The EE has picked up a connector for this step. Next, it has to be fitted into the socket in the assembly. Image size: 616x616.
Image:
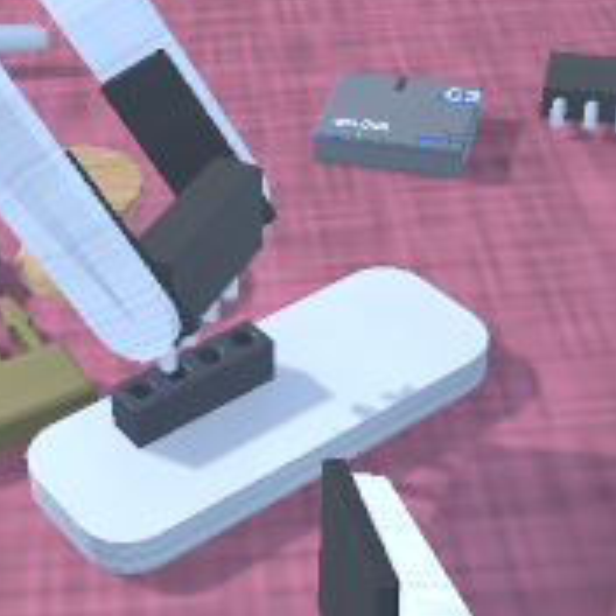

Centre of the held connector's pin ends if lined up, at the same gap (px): (190, 321)
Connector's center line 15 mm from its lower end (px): (197, 263)

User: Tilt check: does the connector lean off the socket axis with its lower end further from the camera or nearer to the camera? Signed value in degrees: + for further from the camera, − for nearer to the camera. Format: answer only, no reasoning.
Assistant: -0.7

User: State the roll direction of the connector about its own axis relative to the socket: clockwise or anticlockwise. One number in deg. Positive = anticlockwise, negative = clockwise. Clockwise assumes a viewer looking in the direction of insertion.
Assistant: +25.9

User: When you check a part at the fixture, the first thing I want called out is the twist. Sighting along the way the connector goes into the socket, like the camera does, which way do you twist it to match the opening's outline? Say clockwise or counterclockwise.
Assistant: clockwise

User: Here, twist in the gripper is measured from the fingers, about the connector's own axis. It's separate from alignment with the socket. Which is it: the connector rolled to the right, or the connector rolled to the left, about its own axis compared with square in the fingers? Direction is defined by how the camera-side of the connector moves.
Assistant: Left
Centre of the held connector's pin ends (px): (200, 329)
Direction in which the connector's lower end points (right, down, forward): [0.03, 0.72, 0.69]
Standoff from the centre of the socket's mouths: 10.1 mm
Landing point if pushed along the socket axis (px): (202, 370)
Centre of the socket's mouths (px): (193, 362)
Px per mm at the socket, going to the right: 5.2

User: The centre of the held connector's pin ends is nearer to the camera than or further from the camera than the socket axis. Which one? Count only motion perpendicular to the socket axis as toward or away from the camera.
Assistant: Nearer

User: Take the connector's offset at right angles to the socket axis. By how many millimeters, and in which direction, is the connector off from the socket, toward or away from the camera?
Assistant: 2.6 mm toward the camera

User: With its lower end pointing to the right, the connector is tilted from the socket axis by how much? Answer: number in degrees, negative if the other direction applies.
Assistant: -1.2
